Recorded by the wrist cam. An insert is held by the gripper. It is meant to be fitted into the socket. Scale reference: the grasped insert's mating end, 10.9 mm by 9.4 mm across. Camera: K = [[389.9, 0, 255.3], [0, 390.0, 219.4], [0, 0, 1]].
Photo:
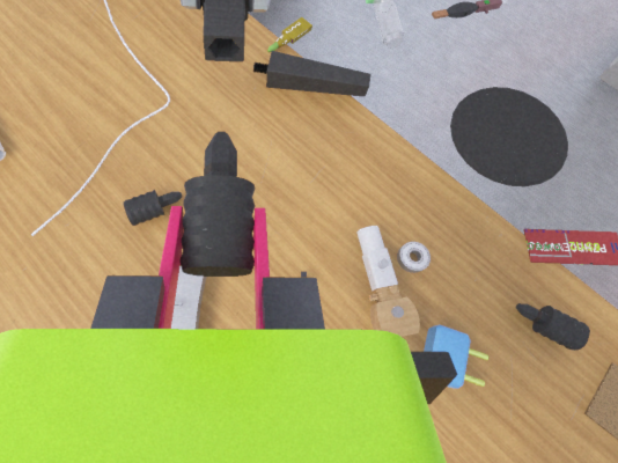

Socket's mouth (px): [224, 49]
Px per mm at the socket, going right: 2.7

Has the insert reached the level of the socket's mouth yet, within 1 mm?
No
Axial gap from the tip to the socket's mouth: 35.0 mm
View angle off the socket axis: 49 deg

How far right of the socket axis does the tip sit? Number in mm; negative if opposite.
0.0
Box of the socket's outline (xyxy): [209, 39, 238, 58]
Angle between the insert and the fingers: 28 deg
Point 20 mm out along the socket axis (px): [222, 96]
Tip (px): [221, 134]

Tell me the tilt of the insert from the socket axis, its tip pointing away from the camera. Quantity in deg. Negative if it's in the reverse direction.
0
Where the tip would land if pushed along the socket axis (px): [224, 49]
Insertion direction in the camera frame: [0.00, -0.96, 0.29]

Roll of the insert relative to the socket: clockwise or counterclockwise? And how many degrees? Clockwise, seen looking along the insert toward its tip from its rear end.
0 deg
